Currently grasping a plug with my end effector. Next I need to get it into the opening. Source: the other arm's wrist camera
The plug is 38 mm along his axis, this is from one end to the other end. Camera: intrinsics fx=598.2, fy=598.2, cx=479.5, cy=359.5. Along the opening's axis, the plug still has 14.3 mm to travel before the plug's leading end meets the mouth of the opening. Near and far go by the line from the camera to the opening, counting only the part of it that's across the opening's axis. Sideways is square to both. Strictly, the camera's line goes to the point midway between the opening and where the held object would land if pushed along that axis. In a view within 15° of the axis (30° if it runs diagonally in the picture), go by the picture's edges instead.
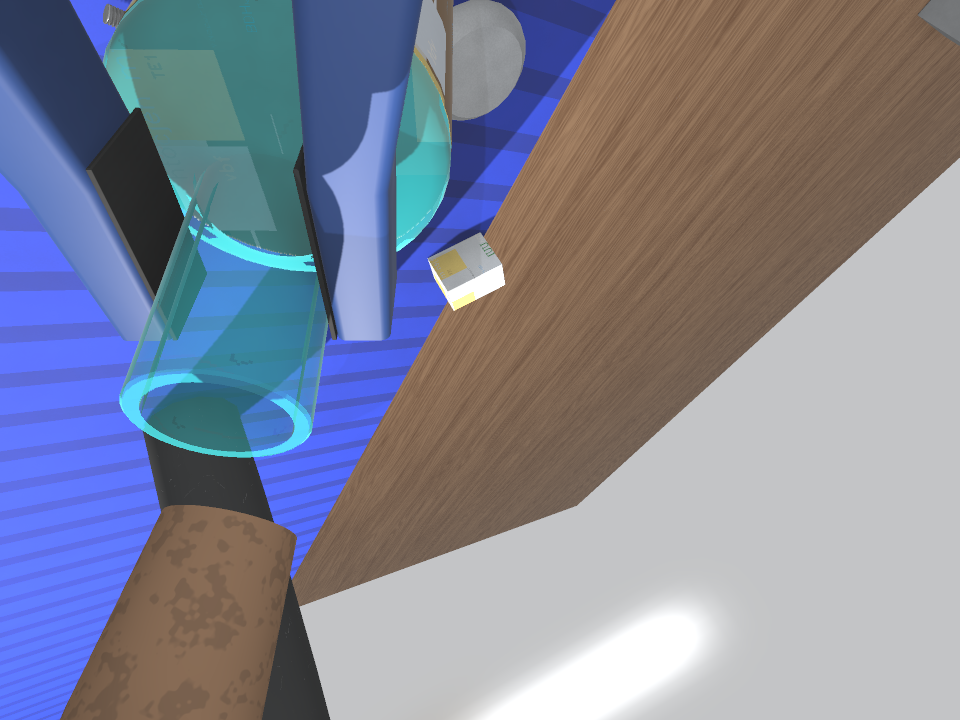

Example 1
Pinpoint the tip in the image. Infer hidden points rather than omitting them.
(231, 526)

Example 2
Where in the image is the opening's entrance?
(219, 420)

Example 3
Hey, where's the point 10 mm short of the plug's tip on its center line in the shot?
(199, 620)

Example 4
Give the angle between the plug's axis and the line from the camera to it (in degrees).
78

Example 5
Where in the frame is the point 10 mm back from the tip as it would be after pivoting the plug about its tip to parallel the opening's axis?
(211, 620)

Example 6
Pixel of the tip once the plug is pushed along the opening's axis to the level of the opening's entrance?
(255, 415)

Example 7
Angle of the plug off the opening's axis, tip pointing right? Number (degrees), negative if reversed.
6

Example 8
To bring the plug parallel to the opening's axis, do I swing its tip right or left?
left

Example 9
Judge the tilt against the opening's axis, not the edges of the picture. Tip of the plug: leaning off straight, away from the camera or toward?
Toward

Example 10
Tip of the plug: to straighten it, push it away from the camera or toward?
Away

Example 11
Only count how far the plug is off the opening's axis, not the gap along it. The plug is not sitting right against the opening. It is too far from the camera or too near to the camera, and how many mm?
Too near to the camera, by 3.0 mm.

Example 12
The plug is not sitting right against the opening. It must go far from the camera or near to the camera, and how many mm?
Far from the camera, by 3.0 mm.
